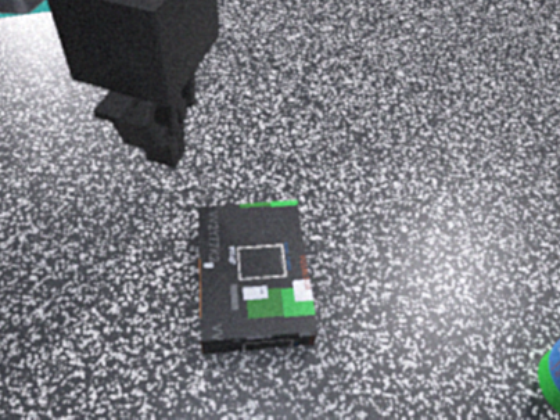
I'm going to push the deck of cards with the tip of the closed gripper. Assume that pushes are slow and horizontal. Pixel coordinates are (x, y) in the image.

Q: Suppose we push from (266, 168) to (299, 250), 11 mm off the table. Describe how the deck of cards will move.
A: It slides, and turns clockwise by about 35° (seen from above).
